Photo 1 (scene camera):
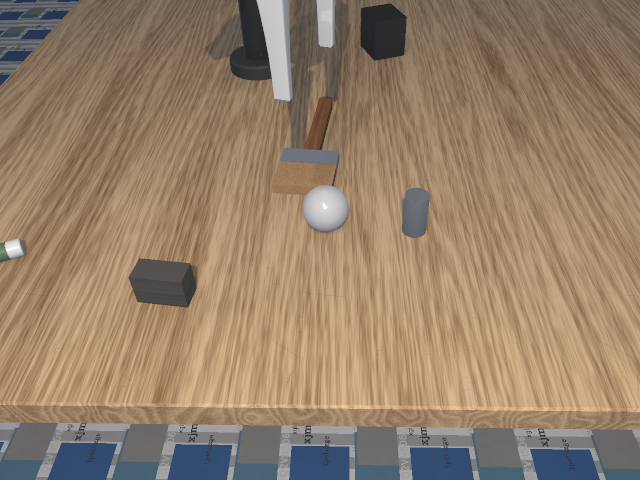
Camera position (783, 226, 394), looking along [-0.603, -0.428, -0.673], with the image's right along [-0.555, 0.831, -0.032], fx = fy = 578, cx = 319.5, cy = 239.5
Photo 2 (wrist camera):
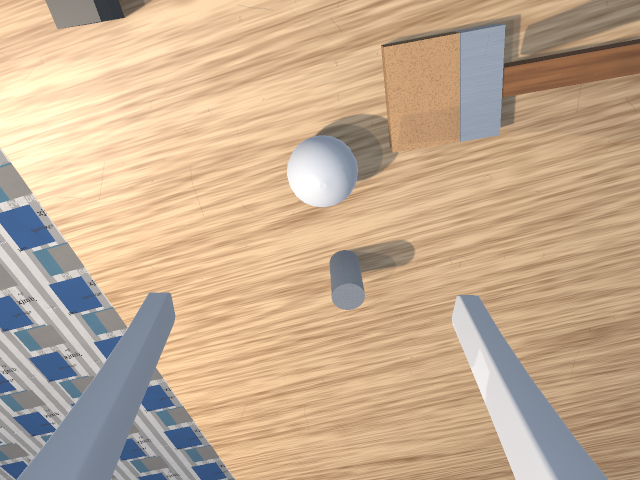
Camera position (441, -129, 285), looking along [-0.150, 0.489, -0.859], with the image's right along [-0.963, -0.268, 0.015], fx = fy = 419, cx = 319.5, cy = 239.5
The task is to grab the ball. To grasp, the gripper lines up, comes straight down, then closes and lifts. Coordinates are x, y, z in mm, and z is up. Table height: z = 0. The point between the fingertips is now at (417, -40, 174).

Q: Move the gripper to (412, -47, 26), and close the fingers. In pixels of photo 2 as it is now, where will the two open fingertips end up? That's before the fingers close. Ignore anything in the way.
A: (248, 147) and (398, 150)

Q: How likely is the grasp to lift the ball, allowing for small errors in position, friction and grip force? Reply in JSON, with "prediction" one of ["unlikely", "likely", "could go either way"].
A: {"prediction": "could go either way"}

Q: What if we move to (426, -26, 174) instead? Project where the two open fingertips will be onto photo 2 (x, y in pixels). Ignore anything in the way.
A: (141, 328) and (413, 329)

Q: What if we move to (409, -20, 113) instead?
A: (220, 257) and (415, 259)
